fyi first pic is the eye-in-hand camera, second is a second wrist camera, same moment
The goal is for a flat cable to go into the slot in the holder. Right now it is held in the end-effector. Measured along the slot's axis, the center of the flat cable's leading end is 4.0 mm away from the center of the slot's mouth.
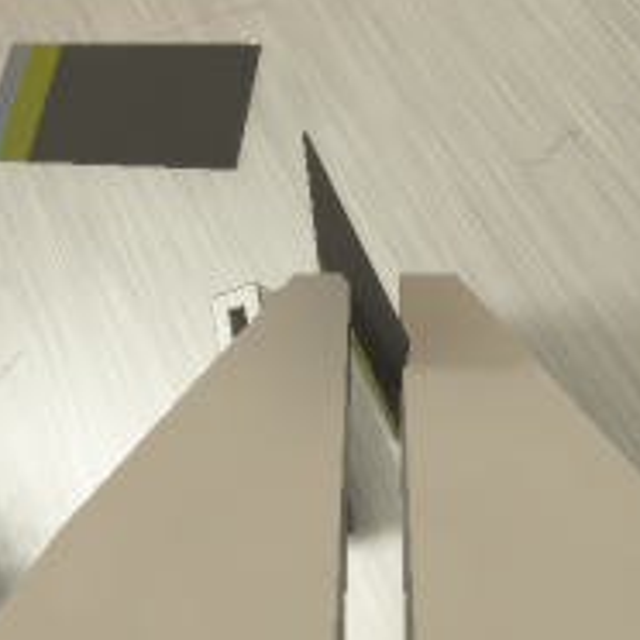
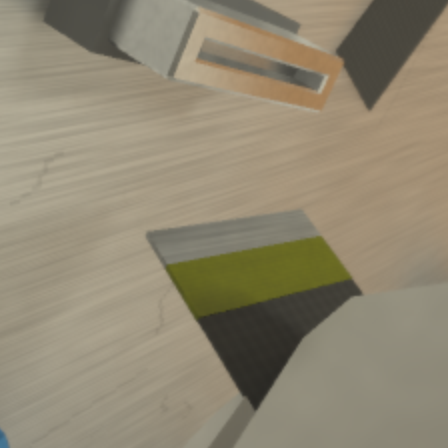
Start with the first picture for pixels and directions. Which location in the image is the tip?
(358, 356)
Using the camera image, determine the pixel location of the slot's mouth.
(250, 395)
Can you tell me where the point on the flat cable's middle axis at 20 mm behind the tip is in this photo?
(356, 311)
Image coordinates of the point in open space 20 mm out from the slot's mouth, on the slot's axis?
(179, 356)
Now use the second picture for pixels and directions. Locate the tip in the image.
(230, 221)
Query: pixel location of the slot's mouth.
(270, 69)
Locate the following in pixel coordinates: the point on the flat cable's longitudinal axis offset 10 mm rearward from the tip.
(282, 297)
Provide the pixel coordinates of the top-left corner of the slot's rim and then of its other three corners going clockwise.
(206, 40), (326, 77), (319, 92), (198, 59)
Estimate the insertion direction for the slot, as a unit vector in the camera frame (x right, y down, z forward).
[-0.74, -0.49, 0.46]
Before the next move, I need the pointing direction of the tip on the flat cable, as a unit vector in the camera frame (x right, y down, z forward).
[-0.54, -0.72, 0.43]
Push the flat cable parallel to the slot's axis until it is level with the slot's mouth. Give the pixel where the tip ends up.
(203, 202)
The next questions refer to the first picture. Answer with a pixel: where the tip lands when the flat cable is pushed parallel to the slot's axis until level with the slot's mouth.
(369, 364)
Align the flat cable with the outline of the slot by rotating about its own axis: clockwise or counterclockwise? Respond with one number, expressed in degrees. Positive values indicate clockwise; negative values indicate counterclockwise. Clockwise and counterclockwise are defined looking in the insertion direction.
+13
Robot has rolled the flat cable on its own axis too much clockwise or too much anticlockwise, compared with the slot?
anticlockwise
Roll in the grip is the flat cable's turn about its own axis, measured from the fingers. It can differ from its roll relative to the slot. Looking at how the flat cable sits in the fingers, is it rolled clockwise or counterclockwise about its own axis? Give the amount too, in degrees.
27° counterclockwise
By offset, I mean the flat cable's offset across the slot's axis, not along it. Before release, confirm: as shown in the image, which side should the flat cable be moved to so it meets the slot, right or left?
Left
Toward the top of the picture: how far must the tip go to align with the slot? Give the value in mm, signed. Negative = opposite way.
-2.4
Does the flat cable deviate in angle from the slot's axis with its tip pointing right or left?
Left
